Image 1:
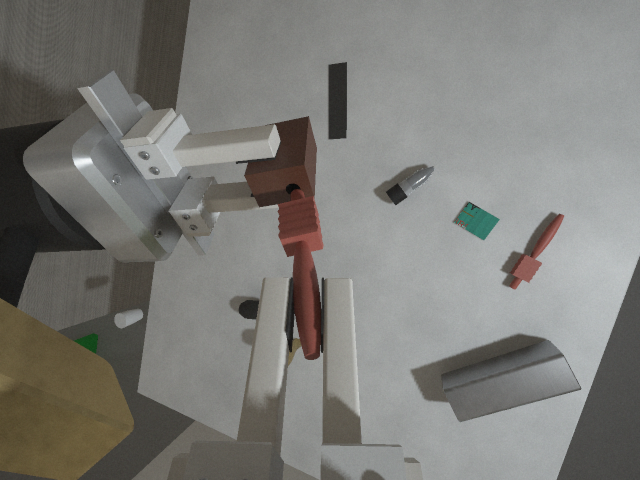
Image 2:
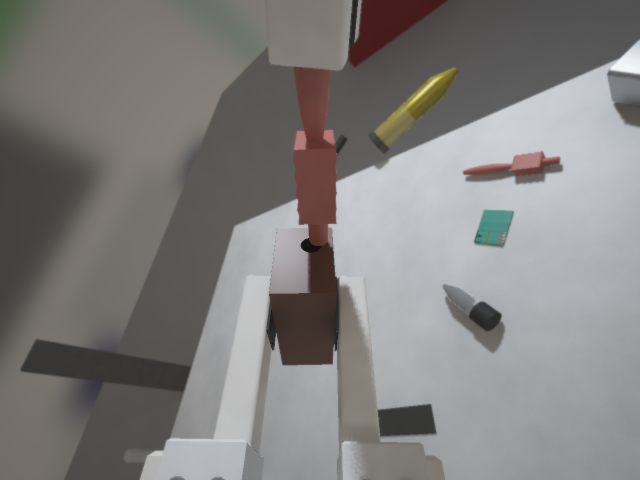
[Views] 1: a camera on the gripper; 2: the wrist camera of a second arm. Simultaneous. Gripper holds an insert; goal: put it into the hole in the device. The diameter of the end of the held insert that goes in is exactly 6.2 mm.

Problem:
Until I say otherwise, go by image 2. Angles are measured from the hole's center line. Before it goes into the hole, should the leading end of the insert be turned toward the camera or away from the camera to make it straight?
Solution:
away

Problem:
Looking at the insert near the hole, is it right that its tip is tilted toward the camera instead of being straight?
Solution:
Yes

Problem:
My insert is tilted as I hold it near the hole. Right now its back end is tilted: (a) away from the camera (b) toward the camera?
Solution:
a

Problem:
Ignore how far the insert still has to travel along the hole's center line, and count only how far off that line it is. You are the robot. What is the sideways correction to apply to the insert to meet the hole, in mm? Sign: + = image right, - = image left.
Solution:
-3 mm

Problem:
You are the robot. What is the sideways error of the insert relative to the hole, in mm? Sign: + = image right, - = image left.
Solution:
+3 mm

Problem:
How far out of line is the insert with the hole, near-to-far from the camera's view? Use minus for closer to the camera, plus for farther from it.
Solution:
+1 mm
